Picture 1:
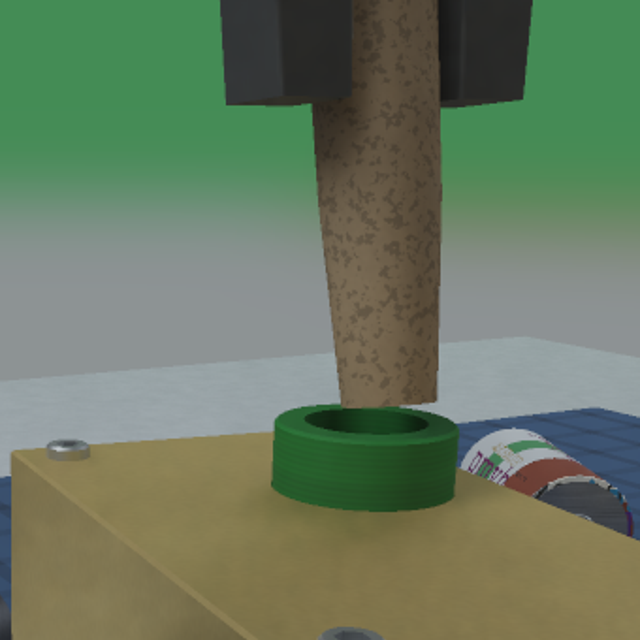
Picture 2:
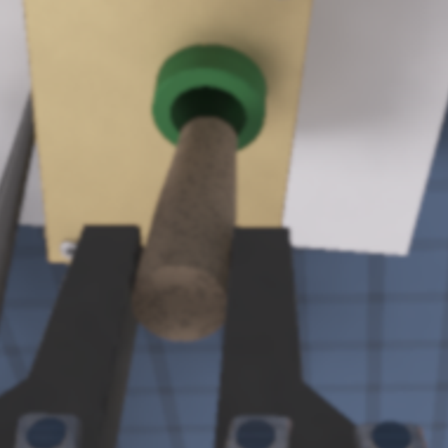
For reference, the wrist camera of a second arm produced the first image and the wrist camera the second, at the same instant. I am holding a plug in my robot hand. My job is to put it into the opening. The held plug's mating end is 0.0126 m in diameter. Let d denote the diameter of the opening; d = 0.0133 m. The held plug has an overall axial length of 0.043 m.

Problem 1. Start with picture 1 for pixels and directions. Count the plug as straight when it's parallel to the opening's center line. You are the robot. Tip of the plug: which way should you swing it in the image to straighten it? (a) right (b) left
b

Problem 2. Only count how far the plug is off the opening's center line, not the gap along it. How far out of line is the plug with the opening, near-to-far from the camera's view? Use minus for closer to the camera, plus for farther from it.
-3.0 mm

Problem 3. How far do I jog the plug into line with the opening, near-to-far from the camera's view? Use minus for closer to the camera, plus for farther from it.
+3.0 mm

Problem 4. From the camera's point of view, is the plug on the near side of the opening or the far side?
The near side.

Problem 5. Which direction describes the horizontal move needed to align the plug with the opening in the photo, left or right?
Left

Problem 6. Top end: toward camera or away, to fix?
toward

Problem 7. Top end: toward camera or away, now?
away
